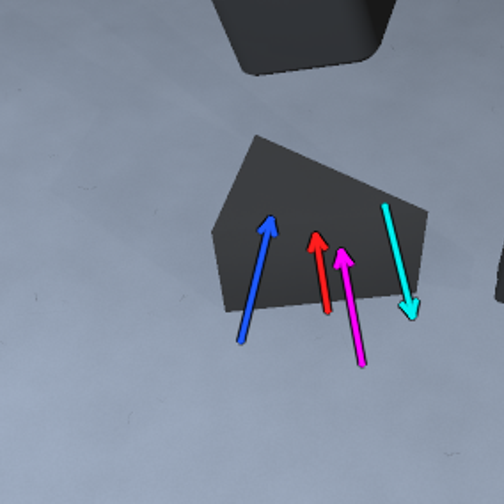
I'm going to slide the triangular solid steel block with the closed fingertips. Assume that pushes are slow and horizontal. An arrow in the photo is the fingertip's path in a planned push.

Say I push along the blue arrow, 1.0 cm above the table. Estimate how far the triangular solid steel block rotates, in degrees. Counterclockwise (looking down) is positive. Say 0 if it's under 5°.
-73

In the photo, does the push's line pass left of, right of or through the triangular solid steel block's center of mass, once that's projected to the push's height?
Left of it

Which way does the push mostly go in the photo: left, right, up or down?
up

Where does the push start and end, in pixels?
From [240, 341] to [270, 218]
